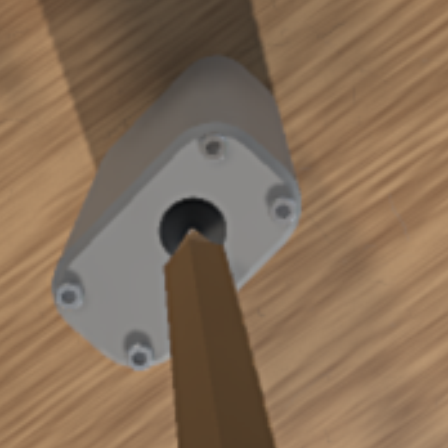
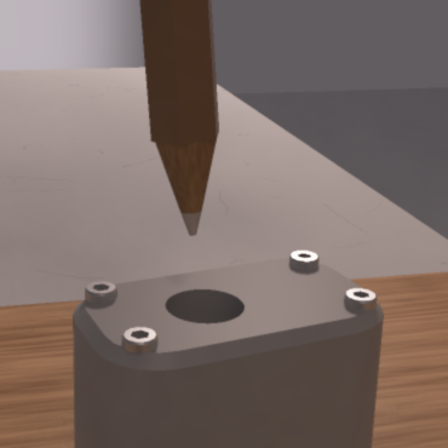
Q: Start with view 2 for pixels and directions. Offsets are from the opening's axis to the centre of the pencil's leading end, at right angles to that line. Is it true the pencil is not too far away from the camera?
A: Yes
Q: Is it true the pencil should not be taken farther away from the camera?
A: No
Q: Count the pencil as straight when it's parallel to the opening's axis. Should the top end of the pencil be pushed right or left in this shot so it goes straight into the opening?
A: Right.
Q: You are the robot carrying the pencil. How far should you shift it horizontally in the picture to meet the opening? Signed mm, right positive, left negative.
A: +2.2 mm
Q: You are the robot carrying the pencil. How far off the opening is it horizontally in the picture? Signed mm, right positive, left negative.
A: -2.2 mm
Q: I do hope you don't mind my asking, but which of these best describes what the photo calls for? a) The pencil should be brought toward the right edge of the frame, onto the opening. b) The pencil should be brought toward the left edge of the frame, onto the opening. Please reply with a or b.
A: a
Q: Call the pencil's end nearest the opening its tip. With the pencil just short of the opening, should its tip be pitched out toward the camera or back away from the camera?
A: Back away from the camera
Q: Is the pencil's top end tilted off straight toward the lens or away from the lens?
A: Away from the lens, 2 degrees.
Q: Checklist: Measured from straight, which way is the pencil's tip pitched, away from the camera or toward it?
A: The tip is pitched 2° toward the camera.
